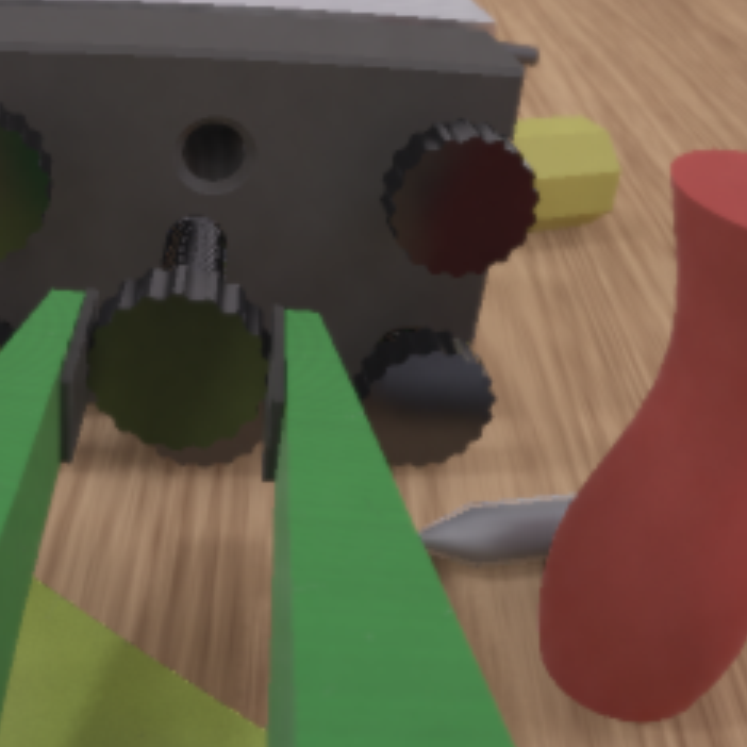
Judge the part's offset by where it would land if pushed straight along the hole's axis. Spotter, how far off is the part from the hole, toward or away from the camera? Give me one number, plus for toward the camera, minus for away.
-12.5 mm

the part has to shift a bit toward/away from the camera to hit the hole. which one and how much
toward, 12.5 mm

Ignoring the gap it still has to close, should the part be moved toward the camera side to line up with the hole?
Yes

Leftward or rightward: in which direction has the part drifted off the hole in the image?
Leftward

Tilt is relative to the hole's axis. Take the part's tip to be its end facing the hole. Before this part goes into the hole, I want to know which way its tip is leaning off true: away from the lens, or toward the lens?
Away from the lens

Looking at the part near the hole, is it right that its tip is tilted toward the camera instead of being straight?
No

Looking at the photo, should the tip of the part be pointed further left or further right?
It should be pointed further left.

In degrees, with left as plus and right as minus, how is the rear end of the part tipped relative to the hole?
+7°

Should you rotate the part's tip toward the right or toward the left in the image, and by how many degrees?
Toward the left, 7°
